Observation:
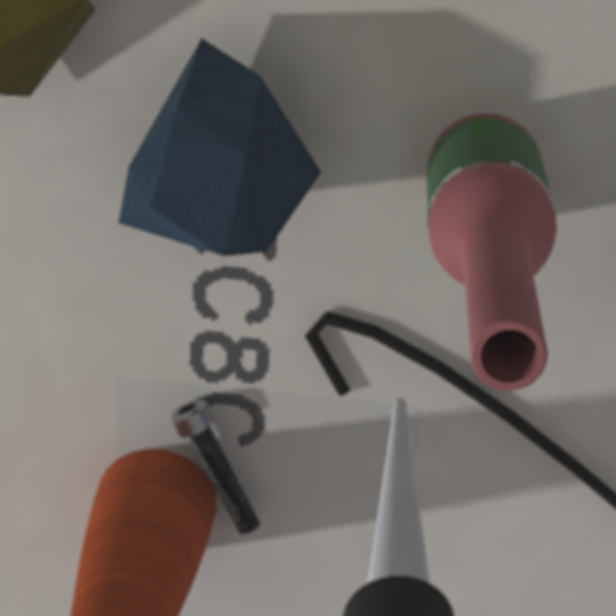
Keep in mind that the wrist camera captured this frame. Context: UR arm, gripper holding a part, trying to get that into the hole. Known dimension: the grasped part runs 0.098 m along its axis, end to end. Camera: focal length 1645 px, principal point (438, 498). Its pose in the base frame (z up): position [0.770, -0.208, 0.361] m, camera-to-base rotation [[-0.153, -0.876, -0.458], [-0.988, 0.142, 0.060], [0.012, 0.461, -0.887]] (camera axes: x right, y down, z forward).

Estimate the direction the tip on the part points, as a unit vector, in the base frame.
[0.07, -0.01, -1.00]
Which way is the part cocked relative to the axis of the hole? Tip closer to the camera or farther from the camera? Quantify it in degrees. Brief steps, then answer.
Tip at (400, 402)
30 mm back along its center line: (399, 512)
If it were straight, that would be at (398, 498)
The difference has a component of 14.4 px farther from the camera
At about 6.83 px/mm, that's 14.4 / 6.83 = 2.1 mm
Its back end leans asin(2.1 / 30) = 4° that way, so its tip points closer to the camera
=> closer, 4°
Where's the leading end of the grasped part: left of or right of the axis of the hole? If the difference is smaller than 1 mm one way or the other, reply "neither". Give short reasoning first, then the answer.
Tip at (400, 402), hole at (509, 356)
Gap along the axis ≈ 34.1 mm
Pushed straight in, it lands at (401, 317)
Its miss has a component of 104.9 px left
Scale that way ≈ 6.06 px/mm
Offset = 104.9 / 6.06 = 17.3 mm
=> left
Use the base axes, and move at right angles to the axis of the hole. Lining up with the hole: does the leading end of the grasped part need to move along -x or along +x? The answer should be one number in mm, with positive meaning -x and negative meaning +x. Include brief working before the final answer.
Move right ≈ 17.3 mm, along [-0.09, -1.00, 0.00]
Move farther from the camera ≈ 8.0 mm, along [-1.00, 0.09, 0.00]
x: 17.3 × -0.09 + 8.0 × -1.0 = -9.6 mm
=> 9.6
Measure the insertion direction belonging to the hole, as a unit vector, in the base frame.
[0.00, 0.00, -1.00]
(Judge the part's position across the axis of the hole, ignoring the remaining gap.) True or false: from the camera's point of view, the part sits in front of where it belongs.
True
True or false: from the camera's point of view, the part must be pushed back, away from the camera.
True
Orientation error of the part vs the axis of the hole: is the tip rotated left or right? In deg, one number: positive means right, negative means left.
0
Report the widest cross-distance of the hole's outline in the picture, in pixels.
57 px
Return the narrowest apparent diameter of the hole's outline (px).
53 px
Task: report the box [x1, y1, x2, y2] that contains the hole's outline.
[480, 329, 537, 382]
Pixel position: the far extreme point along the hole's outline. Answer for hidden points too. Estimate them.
(510, 382)
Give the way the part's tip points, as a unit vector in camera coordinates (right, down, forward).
[-0.02, -0.52, 0.85]
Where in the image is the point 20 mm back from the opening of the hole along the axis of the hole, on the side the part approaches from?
(515, 406)
